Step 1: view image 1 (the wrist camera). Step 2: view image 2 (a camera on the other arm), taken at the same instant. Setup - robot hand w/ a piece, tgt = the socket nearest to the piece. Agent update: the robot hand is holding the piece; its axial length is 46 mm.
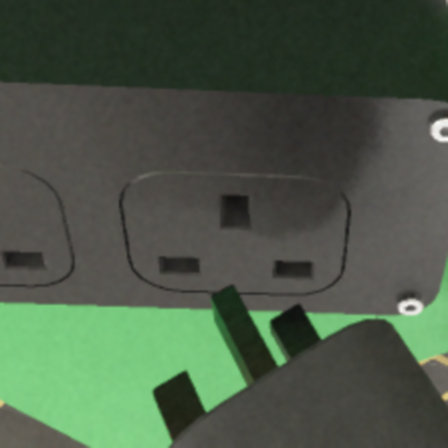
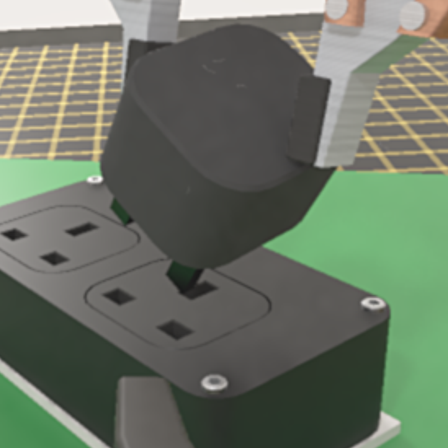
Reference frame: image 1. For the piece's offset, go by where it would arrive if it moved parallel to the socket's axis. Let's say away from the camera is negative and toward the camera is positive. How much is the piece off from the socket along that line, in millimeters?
+2.0 mm

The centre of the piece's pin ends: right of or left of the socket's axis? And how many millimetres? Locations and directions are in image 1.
Left, 0.2 mm

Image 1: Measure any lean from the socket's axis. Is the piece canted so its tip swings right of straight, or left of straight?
Left

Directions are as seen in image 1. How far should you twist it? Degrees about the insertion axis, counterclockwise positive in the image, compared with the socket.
-3

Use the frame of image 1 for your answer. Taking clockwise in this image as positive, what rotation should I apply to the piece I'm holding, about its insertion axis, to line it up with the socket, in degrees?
+3°
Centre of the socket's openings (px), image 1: [236, 238]
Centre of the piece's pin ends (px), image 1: [225, 322]
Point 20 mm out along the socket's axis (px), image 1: [224, 342]
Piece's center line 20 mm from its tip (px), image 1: [284, 436]
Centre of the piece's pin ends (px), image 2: [180, 233]
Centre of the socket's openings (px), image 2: [175, 299]
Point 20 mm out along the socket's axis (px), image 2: [173, 227]
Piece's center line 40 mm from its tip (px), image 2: [236, 119]
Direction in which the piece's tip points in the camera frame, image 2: [-0.21, 0.55, 0.80]
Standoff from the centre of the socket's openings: 17.7 mm
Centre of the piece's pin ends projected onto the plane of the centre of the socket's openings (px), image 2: [181, 297]
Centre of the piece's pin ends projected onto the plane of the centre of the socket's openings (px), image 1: [236, 231]
